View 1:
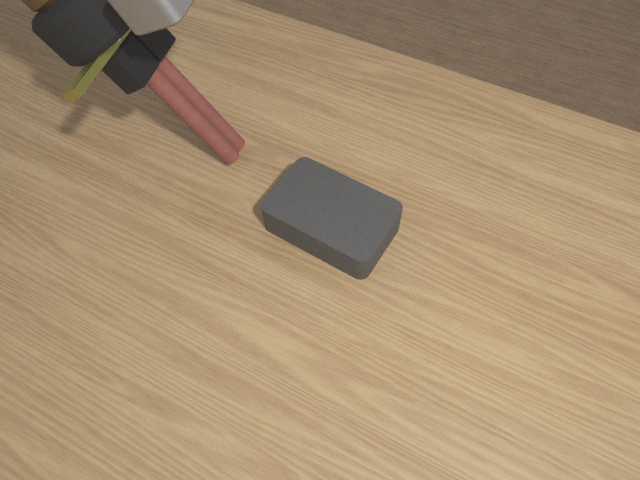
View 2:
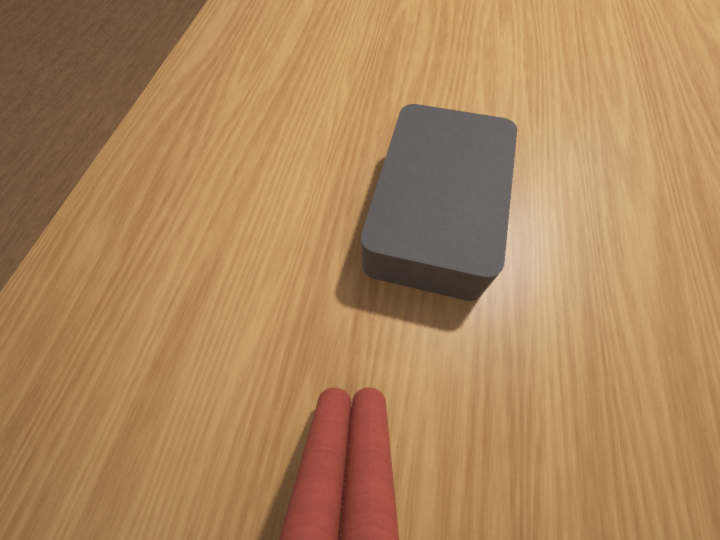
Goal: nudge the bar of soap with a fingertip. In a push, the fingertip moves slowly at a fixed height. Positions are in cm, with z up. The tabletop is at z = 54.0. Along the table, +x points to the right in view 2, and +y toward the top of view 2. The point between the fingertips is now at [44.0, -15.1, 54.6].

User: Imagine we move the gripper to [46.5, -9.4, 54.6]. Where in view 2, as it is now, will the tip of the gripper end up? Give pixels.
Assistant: [414, 251]

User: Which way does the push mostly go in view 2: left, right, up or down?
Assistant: up

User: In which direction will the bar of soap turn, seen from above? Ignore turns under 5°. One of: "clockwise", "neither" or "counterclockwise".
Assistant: neither
